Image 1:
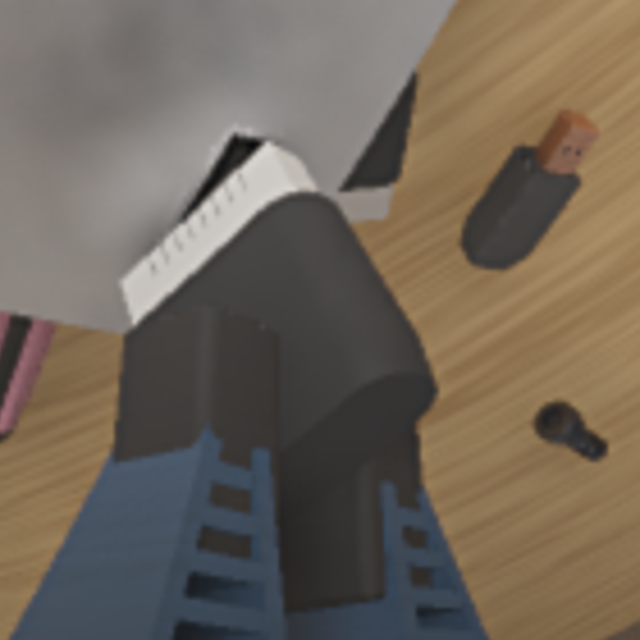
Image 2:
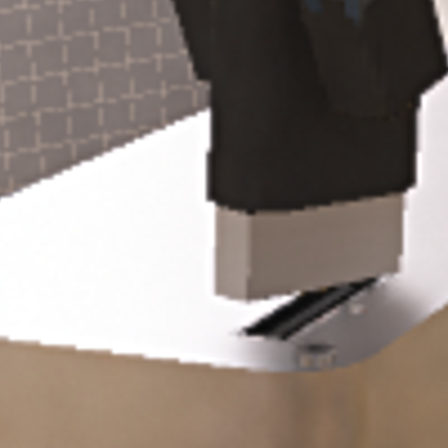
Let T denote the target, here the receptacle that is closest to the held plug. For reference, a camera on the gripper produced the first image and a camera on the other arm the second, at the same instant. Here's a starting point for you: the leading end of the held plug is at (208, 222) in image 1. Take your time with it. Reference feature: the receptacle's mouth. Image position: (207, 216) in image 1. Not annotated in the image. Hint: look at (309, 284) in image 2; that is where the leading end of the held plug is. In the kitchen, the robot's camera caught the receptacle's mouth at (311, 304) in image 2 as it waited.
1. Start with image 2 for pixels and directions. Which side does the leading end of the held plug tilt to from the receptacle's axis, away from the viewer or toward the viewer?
toward

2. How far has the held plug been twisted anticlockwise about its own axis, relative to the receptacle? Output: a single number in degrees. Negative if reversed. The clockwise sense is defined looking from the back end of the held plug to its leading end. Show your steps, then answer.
Across its leading end, its midline runs from (292, 280) to (326, 288)
Matched to the receptacle, that would run from (288, 281) to (330, 287)
So it's rolled about 19° clockwise
Answer: -19

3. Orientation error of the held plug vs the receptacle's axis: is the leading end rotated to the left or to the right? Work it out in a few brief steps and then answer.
Leading end at (309, 284)
20 mm back along its center line: (316, 125)
If it were straight, that would be at (309, 127)
The difference has a component of 7.5 px to the right
At about 8.31 px/mm, that's 7.5 / 8.31 = 0.9 mm
Its back end leans asin(0.9 / 20) = 3° that way, so its leading end points to the left
Answer: left

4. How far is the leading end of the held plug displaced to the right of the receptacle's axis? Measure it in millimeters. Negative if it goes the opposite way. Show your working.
Leading end at (309, 284), receptacle at (311, 304)
Gap along the axis ≈ 2.3 mm
Pushed straight in, it lands at (309, 301)
Its miss has a component of 2.4 px to the left
Scale that way ≈ 8.2 px/mm
Offset = 2.4 / 8.2 = 0.3 mm
Answer: -0.3

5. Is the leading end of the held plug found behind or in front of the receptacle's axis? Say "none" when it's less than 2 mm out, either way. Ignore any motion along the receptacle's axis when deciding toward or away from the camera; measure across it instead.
none
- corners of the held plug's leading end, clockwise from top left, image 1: (120, 280), (267, 140), (299, 159), (154, 296)
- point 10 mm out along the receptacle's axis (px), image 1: (224, 270)
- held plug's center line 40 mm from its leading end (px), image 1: (316, 462)
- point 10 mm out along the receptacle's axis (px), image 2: (311, 227)
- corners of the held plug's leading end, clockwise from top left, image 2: (211, 295), (367, 265), (401, 273), (246, 304)
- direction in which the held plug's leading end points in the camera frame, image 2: [-0.08, 0.98, 0.18]
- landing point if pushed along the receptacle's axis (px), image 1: (205, 210)
